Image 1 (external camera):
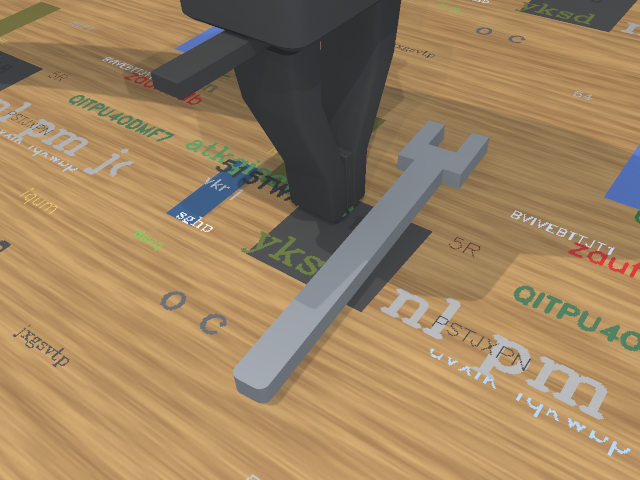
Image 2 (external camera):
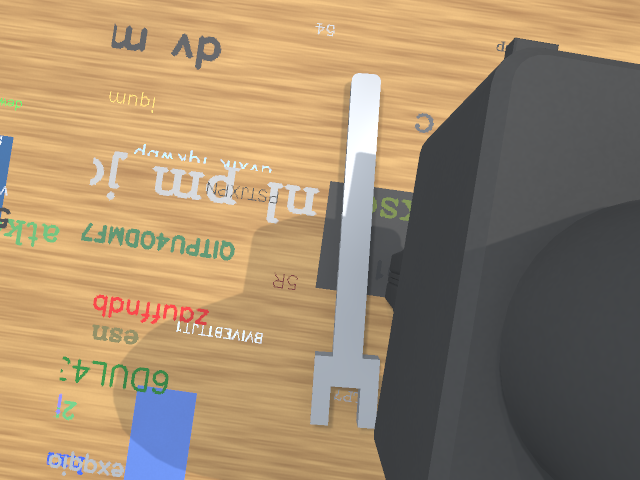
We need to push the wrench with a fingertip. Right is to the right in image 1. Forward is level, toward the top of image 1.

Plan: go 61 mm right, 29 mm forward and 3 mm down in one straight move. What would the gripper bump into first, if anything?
The wrench
